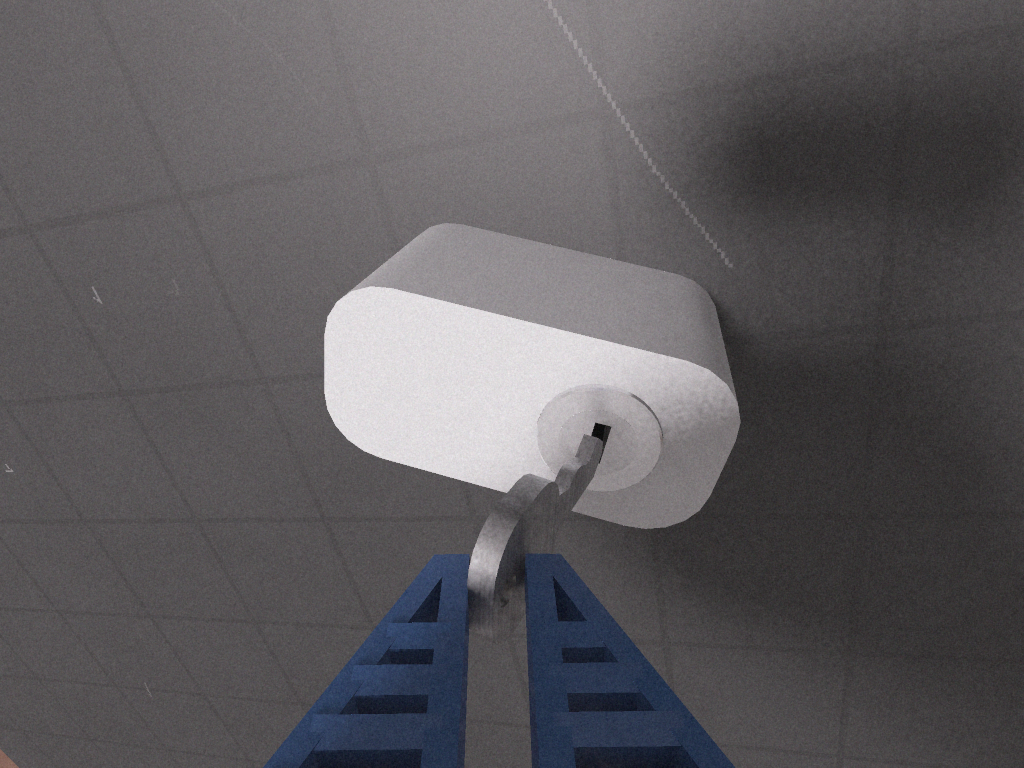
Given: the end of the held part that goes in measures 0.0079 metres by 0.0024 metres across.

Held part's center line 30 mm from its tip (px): [512, 562]
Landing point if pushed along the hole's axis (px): [598, 427]

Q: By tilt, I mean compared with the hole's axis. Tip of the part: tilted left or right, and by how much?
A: Right by 15°

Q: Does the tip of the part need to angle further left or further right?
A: Further left

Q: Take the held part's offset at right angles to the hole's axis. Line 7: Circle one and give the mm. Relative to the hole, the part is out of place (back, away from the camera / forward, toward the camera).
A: Forward, toward the camera, 3 mm

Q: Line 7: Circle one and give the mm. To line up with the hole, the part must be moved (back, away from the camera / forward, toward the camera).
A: Back, away from the camera, 3 mm

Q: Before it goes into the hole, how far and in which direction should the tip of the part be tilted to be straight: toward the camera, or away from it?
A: 3° toward the camera

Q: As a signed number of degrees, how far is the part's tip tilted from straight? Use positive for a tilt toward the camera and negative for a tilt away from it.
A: -3°
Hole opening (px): [597, 443]
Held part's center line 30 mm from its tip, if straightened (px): [574, 589]
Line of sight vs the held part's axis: 36 degrees
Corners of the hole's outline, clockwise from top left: [595, 422], [611, 426], [599, 463], [583, 459]

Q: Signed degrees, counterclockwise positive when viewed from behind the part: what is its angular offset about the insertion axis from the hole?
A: +9

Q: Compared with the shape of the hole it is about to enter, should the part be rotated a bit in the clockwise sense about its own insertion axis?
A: Yes
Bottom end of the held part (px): [595, 446]
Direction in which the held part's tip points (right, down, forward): [0.47, -0.39, 0.79]
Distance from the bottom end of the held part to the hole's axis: 3 mm
